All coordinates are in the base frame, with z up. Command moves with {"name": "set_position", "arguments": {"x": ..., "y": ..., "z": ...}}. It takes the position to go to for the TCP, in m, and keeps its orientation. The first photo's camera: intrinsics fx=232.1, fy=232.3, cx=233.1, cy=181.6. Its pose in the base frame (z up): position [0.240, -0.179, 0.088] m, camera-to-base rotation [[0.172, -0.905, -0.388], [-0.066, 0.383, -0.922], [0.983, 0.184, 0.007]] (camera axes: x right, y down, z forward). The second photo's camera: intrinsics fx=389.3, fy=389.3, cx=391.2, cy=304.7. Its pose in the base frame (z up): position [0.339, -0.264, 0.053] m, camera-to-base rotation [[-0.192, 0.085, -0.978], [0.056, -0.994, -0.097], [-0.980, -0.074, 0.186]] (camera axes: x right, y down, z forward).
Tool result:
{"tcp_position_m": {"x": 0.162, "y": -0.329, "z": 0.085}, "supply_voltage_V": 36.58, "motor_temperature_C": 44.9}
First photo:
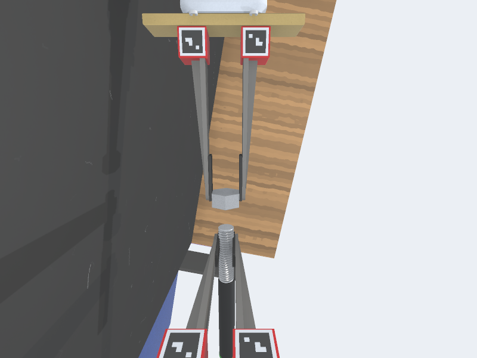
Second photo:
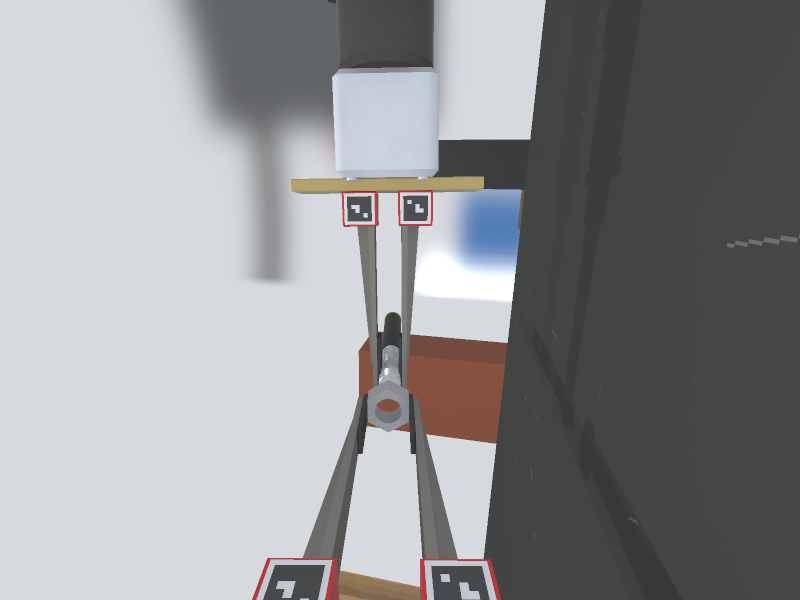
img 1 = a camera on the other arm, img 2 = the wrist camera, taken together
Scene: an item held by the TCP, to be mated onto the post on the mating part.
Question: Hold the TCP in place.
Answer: {"name": "set_position", "arguments": {"x": 0.162, "y": -0.329, "z": 0.085}}
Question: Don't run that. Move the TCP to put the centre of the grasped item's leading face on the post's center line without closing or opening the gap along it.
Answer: {"name": "set_position", "arguments": {"x": 0.162, "y": -0.329, "z": 0.085}}
